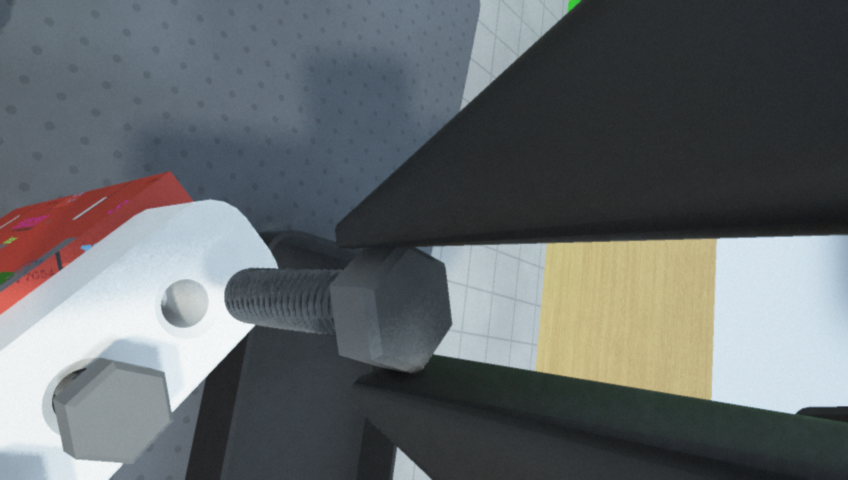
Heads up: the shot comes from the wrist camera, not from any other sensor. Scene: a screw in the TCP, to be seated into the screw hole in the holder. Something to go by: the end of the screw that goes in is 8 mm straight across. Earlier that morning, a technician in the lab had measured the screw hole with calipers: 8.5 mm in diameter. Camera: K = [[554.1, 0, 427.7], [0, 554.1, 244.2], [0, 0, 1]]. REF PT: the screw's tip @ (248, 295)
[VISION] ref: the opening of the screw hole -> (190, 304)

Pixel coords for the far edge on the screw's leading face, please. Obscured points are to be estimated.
(271, 297)

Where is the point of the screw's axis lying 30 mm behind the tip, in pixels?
(400, 307)

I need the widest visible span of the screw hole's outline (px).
51 px

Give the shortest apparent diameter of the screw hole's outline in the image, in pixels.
47 px

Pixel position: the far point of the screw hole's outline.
(213, 305)

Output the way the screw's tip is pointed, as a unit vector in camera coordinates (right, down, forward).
[-0.75, 0.02, 0.66]

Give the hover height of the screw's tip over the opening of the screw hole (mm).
22 mm

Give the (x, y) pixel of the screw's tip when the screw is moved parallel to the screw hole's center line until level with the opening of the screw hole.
(176, 290)

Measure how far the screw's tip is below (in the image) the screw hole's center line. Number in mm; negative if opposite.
-2

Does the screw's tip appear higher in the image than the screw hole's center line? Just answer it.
yes

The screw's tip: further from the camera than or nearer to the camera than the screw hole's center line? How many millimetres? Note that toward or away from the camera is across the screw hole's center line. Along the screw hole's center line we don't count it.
nearer, 3 mm

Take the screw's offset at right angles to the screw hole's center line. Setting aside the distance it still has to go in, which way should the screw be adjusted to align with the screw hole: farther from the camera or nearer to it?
Farther

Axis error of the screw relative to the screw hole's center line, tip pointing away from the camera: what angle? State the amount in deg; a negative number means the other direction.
+1

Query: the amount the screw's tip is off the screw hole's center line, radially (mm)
3 mm
